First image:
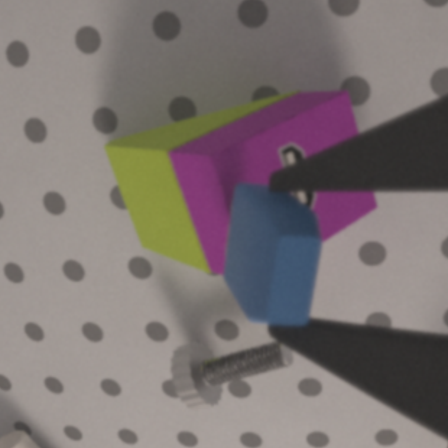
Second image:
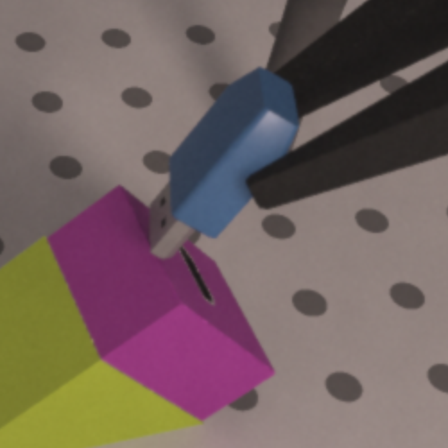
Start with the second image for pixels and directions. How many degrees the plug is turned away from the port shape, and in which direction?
26° clockwise
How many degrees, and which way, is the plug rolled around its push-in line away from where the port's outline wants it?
26° clockwise.
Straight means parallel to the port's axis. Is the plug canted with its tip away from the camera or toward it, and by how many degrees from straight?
Tip away from the camera, 17°
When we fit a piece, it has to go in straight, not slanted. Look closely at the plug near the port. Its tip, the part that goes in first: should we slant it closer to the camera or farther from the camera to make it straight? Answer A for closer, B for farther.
A
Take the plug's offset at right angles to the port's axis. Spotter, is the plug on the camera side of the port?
Yes
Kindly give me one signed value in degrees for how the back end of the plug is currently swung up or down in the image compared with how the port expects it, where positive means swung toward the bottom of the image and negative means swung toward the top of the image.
-12°
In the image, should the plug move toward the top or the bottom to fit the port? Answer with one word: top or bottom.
bottom
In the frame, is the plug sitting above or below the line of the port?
Above
